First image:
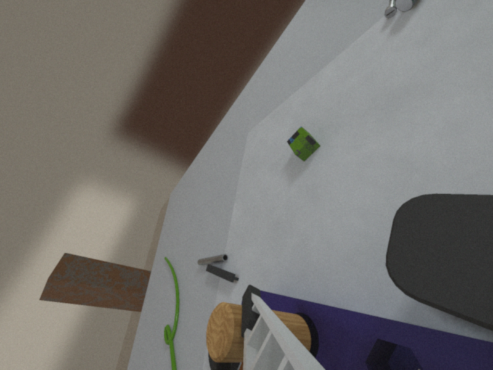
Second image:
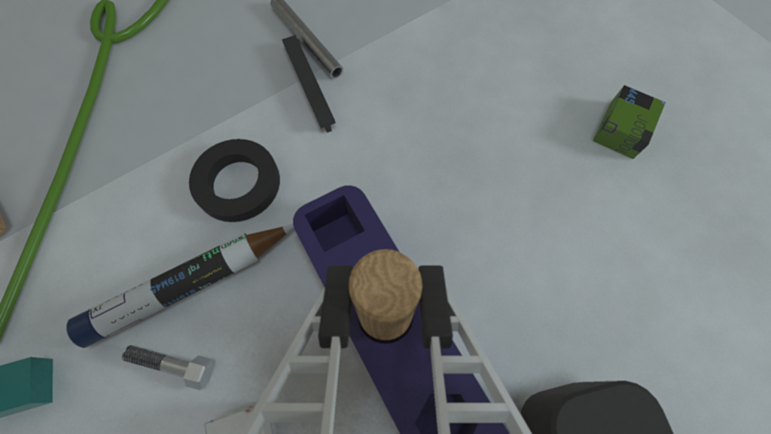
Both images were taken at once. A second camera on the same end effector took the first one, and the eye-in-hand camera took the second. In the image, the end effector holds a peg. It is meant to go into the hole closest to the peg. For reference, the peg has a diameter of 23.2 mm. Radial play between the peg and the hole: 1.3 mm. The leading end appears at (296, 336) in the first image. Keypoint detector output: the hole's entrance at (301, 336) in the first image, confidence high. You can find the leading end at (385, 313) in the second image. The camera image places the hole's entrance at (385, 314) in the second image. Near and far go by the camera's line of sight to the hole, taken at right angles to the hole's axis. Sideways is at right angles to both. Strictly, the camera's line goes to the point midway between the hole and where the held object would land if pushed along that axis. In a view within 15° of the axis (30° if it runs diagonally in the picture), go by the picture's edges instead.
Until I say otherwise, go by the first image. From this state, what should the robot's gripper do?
It's lined up and straight, so guide it straight in.
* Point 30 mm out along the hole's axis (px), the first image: (265, 333)
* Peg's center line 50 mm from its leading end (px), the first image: (229, 330)
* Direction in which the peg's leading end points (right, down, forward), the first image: [0.78, 0.42, 0.47]
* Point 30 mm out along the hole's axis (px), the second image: (385, 301)
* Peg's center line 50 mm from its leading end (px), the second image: (385, 288)
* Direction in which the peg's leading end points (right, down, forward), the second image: [0.00, 0.37, 0.93]
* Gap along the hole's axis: 4.8 mm
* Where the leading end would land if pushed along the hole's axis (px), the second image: (385, 314)
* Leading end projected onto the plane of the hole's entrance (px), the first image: (301, 337)
